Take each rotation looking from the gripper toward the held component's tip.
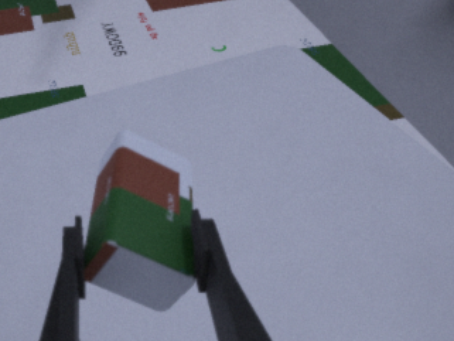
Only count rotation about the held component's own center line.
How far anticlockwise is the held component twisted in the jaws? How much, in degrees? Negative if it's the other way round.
-29.5
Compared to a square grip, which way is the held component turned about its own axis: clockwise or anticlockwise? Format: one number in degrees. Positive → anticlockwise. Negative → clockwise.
-29.5
